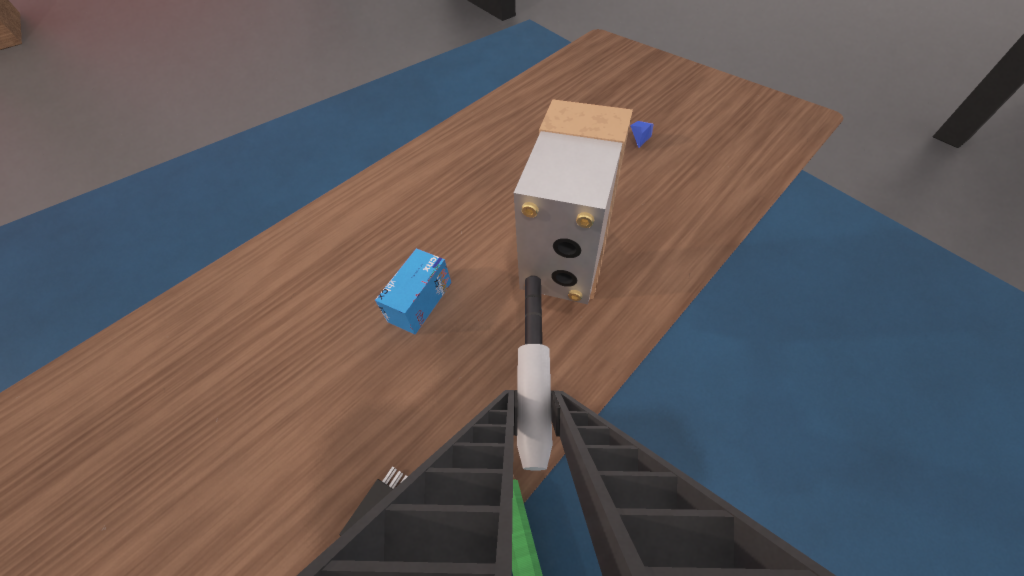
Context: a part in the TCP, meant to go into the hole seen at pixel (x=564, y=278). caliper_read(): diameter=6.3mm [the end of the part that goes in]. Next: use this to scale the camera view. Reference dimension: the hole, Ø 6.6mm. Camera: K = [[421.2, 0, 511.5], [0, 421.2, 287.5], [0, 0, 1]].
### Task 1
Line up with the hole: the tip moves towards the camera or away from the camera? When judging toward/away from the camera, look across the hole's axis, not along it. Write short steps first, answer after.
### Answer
Tip at (533, 278), hole at (564, 278)
Gap along the axis ≈ 1.7 mm
Pushed straight in, it lands at (534, 275)
Its miss has a component of 6.1 px away from the camera
Scale that way ≈ 1.49 px/mm
Offset = 6.1 / 1.49 = 4.1 mm
So: towards
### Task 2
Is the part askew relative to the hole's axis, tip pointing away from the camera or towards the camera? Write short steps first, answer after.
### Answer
If it were straight, the part would be seen about 55° from end-on
It's seen about 58° from end-on
Its rear end leans 58 - 55 = 3° away from the camera, so its tip points towards the camera
So: towards
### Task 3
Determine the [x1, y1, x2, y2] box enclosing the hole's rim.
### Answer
[555, 272, 572, 283]
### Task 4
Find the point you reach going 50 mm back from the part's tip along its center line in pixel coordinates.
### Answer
(534, 406)
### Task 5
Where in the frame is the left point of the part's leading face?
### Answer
(527, 278)
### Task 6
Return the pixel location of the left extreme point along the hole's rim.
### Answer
(556, 275)
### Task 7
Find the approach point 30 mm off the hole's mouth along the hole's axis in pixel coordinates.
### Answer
(544, 345)
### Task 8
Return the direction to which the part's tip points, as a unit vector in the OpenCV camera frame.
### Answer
[0.02, -0.86, 0.51]
